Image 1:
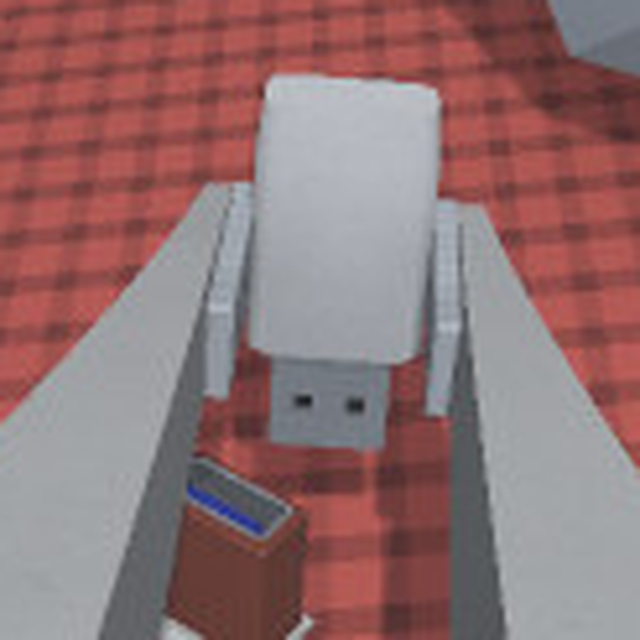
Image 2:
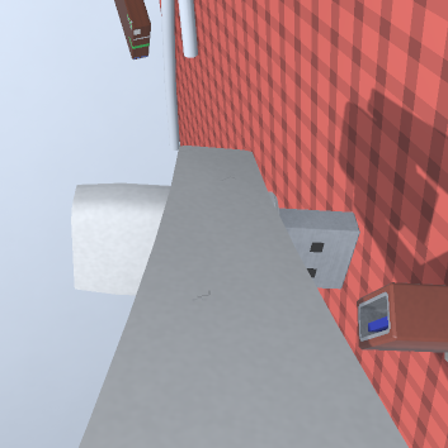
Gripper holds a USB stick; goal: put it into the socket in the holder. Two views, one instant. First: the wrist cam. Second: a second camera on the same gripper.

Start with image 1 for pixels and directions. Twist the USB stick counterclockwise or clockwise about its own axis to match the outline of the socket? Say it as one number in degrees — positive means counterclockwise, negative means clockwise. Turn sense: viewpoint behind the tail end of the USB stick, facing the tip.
-32

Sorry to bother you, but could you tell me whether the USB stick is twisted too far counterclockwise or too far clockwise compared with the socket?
Counterclockwise

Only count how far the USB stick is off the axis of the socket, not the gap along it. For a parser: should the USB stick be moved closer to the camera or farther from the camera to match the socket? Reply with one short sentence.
It should be moved closer to the camera.

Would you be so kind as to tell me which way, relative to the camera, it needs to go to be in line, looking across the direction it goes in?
Toward the camera

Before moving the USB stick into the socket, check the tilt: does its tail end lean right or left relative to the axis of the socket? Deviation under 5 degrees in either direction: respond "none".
none
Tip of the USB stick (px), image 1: [326, 434]
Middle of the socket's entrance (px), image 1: [227, 497]
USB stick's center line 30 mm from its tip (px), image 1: [345, 185]
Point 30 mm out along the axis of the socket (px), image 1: [240, 248]
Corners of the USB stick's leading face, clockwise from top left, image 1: [271, 416], [383, 424], [382, 452], [267, 444]
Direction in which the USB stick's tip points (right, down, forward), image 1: [-0.08, 0.92, 0.38]
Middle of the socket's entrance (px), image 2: [373, 317]
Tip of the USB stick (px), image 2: [348, 251]
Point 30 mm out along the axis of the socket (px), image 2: [179, 309]
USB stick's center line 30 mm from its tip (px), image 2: [146, 241]
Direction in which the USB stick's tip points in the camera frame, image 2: [0.99, 0.06, 0.13]
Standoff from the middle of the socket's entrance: 5.5 mm
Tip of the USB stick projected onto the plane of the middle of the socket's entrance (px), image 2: [383, 253]
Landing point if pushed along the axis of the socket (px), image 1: [322, 476]
